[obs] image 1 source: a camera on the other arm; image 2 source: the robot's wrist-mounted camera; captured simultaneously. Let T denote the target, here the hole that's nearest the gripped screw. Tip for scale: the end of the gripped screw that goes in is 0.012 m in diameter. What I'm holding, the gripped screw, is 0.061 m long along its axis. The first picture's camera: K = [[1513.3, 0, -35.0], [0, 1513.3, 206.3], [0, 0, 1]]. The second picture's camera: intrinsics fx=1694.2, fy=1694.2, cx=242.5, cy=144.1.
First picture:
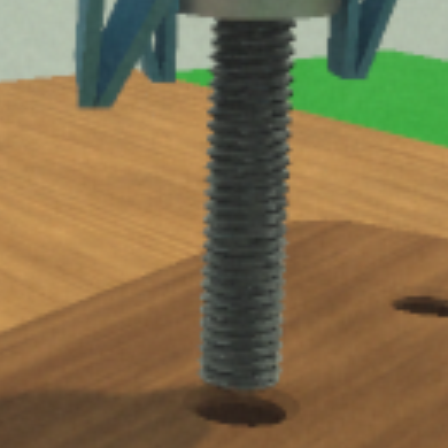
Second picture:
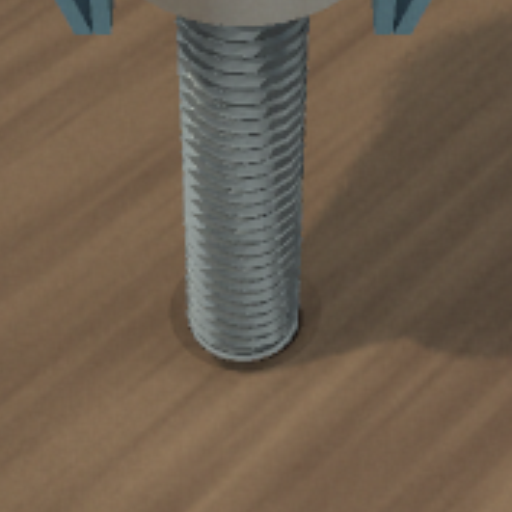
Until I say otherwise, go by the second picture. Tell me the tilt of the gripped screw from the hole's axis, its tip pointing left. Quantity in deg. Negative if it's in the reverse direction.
0
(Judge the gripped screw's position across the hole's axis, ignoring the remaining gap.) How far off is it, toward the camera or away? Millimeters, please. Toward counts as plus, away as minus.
+3 mm
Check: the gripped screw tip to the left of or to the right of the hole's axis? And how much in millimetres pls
0 mm
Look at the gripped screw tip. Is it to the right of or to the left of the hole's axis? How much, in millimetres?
0 mm
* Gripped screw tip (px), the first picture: (239, 378)
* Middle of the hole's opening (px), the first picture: (241, 403)
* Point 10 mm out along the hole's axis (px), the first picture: (244, 337)
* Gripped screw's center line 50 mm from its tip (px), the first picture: (252, 33)
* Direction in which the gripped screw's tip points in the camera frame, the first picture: [0.01, 0.97, 0.24]
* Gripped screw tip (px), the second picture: (242, 319)
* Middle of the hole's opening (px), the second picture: (245, 309)
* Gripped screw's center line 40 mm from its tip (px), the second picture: (242, 48)
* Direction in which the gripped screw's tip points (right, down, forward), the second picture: [0.00, 0.68, 0.73]
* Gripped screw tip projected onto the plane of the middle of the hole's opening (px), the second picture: (243, 333)
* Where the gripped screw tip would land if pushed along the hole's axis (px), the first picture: (238, 395)
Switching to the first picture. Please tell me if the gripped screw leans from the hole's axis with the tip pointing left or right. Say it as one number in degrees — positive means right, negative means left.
1
